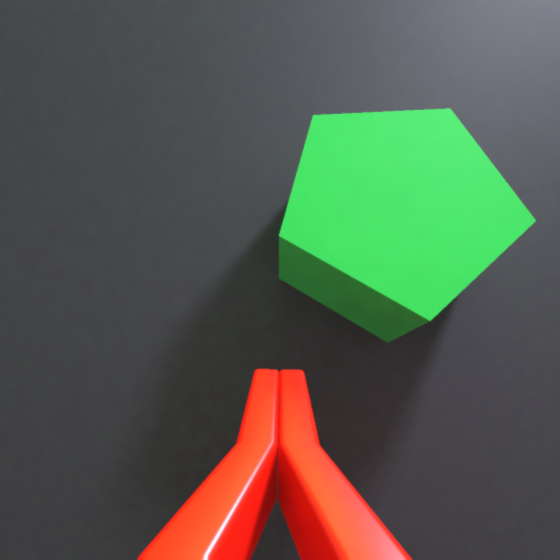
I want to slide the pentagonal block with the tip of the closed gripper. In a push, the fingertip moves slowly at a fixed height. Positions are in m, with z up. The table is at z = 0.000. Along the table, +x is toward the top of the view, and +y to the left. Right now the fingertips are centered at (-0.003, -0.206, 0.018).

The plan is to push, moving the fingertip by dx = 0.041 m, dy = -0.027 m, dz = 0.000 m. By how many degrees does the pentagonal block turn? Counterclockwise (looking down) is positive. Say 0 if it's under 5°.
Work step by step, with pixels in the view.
The push goes from (278, 398) to (363, 261).
In the view, it goes mostly up.
The center of mass is at (383, 221).
The push's line passes through the center of mass.
Pushing up, through the center of mass, slides it with almost no turn.
Answer: 0

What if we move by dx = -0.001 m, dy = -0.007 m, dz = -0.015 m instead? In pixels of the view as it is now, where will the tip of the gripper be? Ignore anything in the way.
(301, 400)

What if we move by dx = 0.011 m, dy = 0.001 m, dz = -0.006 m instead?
(275, 359)

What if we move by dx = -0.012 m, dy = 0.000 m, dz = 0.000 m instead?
(278, 446)

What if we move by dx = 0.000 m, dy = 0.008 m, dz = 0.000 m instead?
(247, 398)

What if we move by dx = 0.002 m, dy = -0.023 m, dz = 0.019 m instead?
(383, 389)

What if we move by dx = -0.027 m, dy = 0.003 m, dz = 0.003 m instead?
(264, 519)
